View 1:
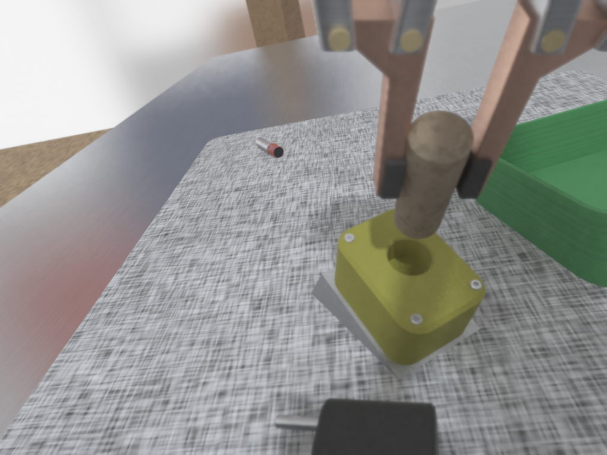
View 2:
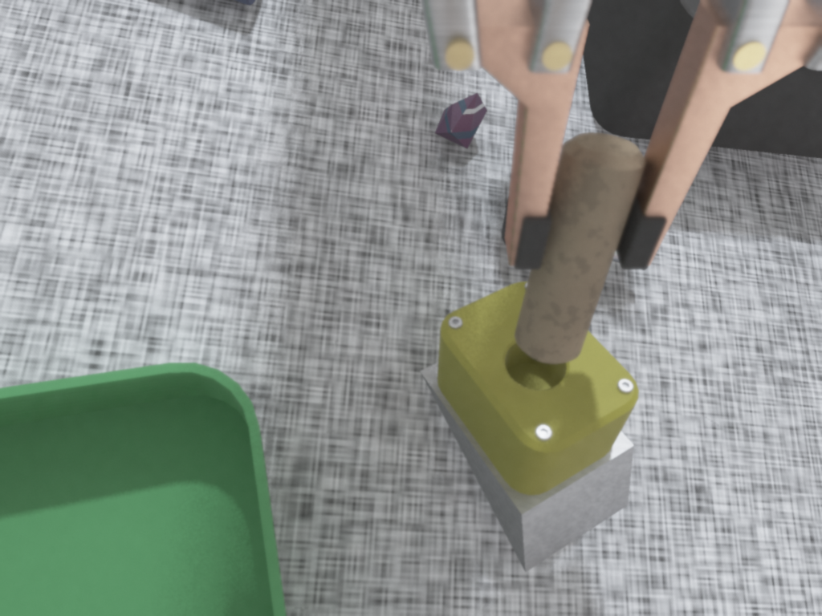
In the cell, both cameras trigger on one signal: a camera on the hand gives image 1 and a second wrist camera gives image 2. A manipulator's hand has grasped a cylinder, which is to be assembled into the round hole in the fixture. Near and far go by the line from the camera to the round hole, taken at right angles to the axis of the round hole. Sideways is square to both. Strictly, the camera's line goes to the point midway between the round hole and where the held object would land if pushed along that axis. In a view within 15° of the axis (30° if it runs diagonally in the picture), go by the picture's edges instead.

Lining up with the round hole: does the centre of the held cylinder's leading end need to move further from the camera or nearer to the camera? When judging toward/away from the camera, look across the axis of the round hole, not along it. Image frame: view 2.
further

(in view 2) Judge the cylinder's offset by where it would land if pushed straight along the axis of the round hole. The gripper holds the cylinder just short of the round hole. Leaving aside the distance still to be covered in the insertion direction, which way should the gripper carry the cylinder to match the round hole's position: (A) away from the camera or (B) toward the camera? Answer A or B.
A

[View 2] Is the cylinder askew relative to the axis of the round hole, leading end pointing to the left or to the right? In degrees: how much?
0 degrees

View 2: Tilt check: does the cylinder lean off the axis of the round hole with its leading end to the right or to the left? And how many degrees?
0 degrees

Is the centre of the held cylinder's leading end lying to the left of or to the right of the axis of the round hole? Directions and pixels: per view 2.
right

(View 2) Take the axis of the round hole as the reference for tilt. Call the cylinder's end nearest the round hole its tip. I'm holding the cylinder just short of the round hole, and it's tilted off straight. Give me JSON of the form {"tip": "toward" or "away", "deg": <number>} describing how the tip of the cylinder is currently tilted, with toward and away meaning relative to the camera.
{"tip": "toward", "deg": 16}

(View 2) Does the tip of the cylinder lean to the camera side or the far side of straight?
It leans to the camera side, by 16°.
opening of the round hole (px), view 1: (409, 255)
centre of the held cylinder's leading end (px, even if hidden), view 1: (416, 220)
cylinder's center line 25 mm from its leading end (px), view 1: (426, 185)
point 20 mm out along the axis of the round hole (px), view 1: (420, 221)
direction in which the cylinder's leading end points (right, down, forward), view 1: [0.10, 0.42, 0.90]
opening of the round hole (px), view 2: (535, 362)
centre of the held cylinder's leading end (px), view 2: (545, 347)
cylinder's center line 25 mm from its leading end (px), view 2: (571, 262)
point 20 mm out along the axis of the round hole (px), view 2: (548, 316)
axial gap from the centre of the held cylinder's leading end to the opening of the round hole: 14.6 mm
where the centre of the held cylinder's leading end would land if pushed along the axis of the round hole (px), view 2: (536, 378)
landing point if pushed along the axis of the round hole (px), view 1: (409, 244)

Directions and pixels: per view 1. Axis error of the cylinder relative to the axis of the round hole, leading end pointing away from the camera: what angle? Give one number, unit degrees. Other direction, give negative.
16

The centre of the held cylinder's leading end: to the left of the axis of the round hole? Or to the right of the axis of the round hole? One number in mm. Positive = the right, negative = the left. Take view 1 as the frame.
-1.5

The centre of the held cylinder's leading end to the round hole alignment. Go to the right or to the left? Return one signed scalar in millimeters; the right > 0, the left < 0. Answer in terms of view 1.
1.5
